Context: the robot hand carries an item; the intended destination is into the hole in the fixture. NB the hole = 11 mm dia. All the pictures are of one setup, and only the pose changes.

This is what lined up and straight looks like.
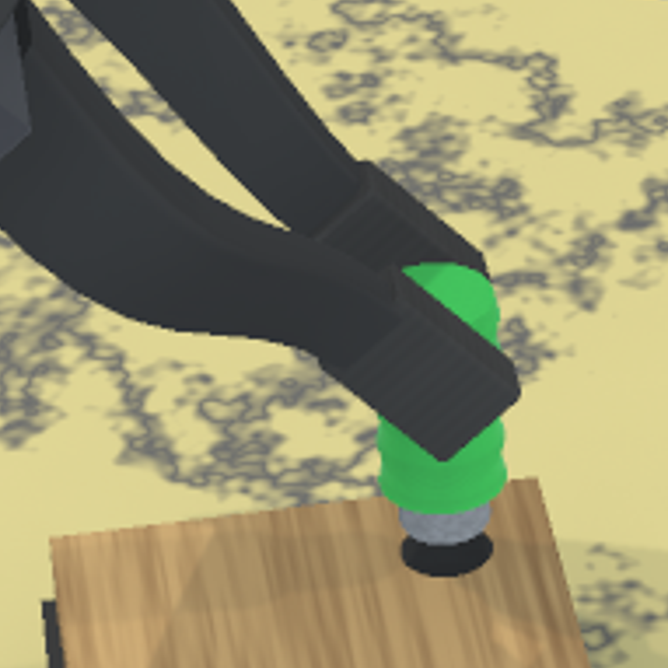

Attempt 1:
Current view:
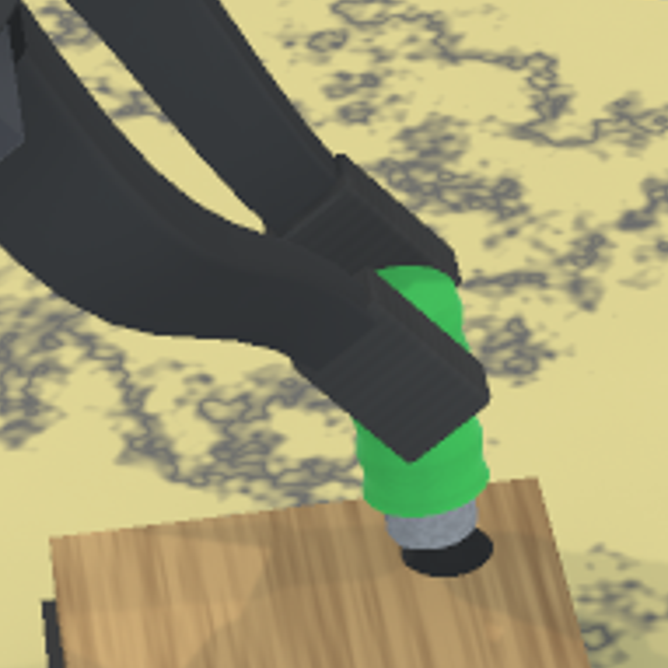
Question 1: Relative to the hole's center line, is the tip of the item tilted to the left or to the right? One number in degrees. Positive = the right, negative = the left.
5
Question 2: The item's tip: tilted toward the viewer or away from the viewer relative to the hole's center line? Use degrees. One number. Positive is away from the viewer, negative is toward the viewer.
-4
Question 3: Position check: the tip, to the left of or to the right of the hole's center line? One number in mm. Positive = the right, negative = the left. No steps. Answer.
-1
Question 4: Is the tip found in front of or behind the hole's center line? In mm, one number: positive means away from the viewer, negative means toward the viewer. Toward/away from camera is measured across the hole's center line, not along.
1

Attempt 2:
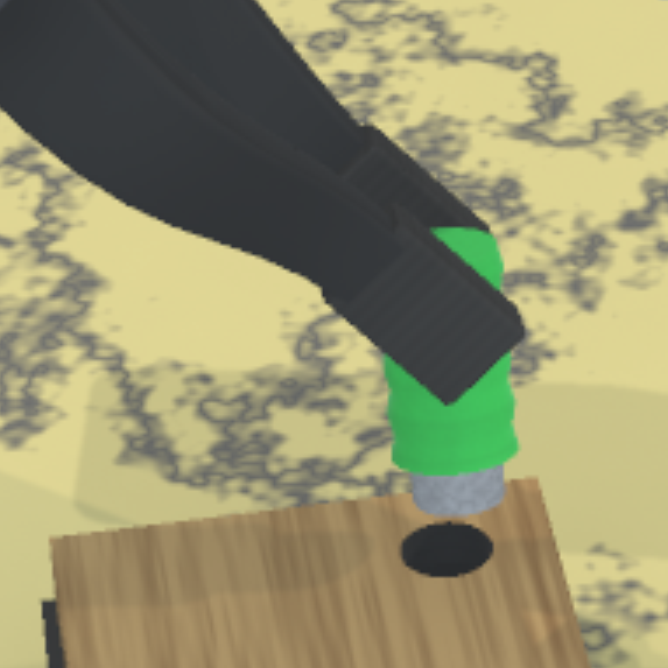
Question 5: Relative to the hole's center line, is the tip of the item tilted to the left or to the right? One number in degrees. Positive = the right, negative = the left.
2
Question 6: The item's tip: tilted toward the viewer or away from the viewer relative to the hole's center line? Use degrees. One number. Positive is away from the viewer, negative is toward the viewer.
-14
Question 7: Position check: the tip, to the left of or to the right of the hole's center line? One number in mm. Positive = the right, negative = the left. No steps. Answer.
2
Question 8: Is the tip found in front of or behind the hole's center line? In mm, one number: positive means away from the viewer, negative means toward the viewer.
0

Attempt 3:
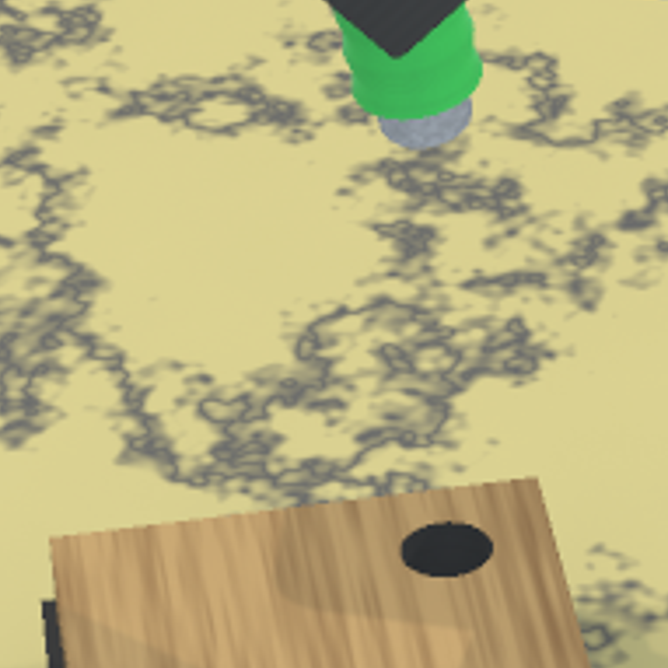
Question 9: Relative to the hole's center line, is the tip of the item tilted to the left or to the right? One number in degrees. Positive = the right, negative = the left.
8
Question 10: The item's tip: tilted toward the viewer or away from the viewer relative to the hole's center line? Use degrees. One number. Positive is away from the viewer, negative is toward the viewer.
6
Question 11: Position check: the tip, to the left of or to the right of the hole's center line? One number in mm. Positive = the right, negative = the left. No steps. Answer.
0
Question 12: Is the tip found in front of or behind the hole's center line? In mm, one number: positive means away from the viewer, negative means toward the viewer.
7

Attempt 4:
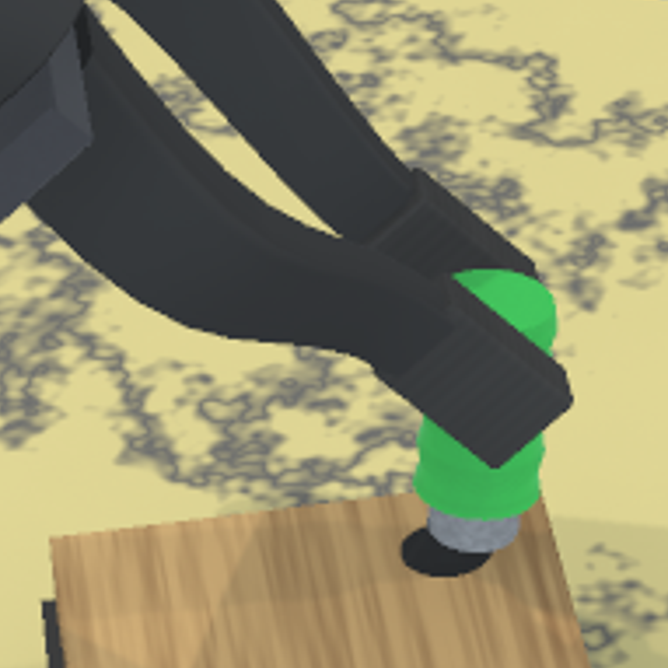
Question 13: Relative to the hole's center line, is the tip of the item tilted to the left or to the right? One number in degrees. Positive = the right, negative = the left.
-7
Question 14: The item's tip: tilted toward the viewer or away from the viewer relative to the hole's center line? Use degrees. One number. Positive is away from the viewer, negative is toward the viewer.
-3
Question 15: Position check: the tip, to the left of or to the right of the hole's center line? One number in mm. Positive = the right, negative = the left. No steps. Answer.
3
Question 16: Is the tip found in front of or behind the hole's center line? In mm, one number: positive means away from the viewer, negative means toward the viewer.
0

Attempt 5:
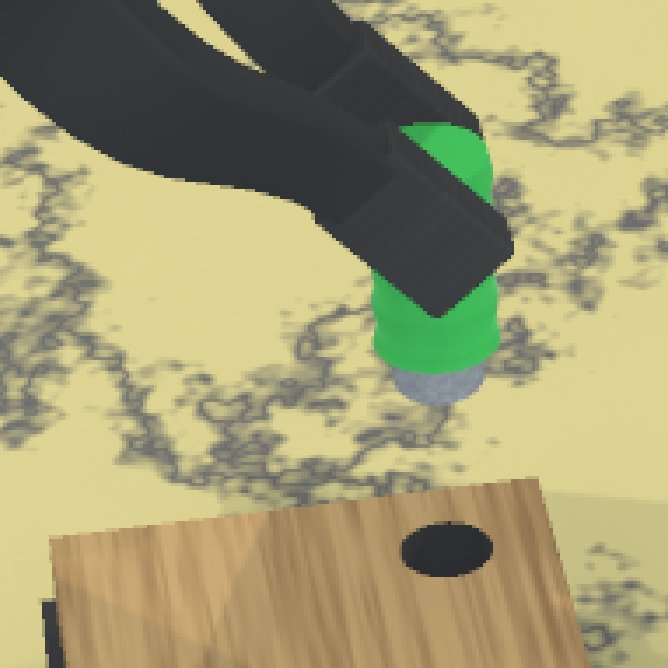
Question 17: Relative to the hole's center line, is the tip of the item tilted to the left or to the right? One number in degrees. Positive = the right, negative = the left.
0
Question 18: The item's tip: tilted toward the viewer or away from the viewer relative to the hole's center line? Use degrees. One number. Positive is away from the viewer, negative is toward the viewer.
0
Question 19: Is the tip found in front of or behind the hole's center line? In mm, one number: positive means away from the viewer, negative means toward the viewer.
11

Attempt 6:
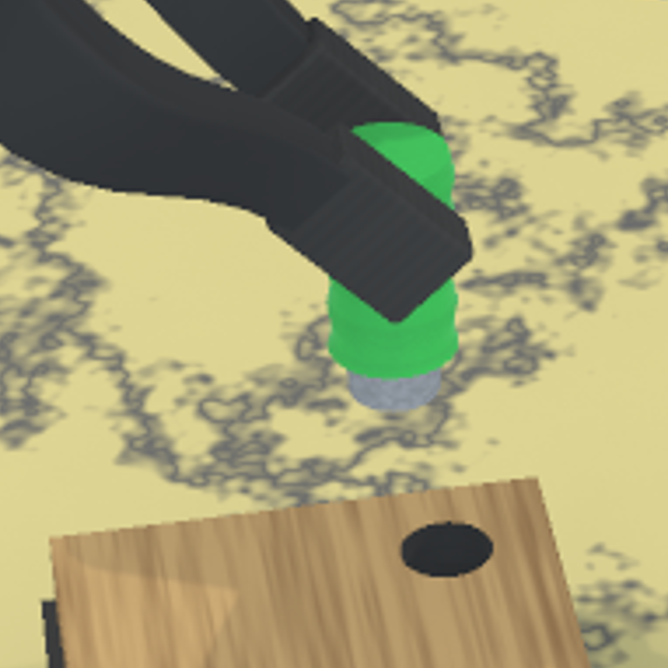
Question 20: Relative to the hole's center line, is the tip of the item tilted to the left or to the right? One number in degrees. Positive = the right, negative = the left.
-1
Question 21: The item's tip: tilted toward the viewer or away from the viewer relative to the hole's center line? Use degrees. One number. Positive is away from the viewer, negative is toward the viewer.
-1
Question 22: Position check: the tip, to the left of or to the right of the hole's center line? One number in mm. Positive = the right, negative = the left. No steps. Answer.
-5
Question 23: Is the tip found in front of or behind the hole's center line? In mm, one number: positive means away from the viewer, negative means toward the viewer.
0

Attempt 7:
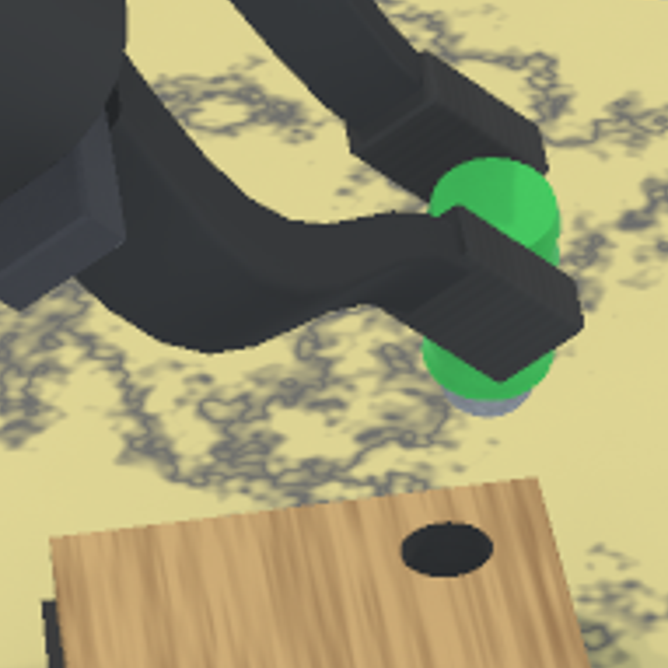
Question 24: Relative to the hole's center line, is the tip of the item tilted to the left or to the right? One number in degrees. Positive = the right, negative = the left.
-3
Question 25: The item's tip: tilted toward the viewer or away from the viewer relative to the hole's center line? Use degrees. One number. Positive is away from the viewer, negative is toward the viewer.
17
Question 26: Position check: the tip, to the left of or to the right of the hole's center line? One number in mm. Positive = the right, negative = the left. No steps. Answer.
6
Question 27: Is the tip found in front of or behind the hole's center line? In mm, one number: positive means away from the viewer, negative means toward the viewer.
-5
